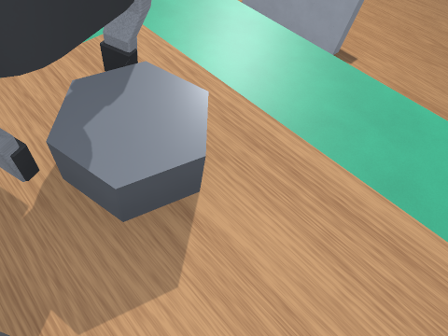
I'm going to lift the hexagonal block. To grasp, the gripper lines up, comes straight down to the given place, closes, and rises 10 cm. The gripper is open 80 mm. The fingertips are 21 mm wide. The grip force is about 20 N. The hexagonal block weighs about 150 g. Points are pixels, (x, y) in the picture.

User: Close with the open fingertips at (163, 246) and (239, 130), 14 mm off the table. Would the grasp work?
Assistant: No.
